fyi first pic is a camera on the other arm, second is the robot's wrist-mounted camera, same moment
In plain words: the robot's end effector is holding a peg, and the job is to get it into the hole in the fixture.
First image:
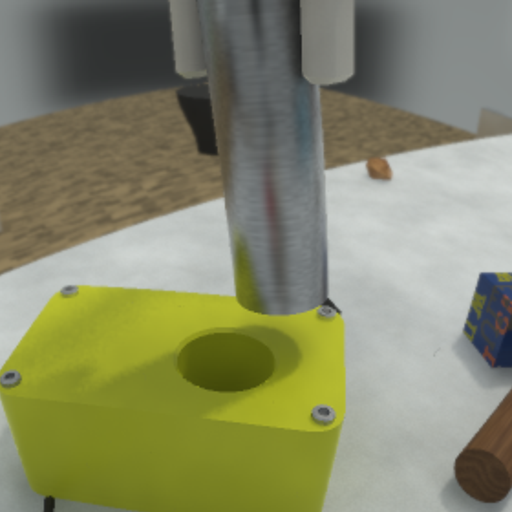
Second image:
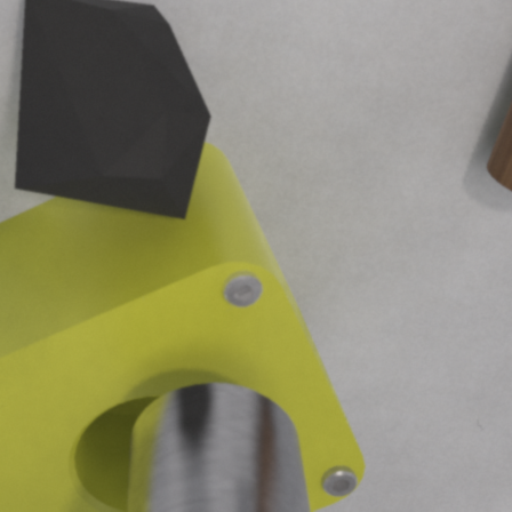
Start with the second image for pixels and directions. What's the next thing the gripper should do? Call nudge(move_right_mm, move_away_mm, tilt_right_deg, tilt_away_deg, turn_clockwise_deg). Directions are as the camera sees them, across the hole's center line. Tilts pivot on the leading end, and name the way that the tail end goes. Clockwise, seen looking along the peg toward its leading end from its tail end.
nudge(-9.8, 14.7, 8, 1, 0)
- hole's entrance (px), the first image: (226, 357)
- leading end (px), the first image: (282, 293)
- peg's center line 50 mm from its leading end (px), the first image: (266, 105)
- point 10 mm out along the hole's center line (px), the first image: (227, 326)
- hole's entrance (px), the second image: (153, 461)
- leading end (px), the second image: (214, 448)
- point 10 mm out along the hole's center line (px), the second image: (161, 506)
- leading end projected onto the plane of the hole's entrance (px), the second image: (197, 384)
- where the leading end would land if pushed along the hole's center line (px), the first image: (278, 337)
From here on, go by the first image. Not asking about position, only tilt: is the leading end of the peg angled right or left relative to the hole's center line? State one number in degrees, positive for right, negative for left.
7
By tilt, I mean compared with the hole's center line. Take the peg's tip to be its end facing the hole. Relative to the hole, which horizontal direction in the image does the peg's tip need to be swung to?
Left
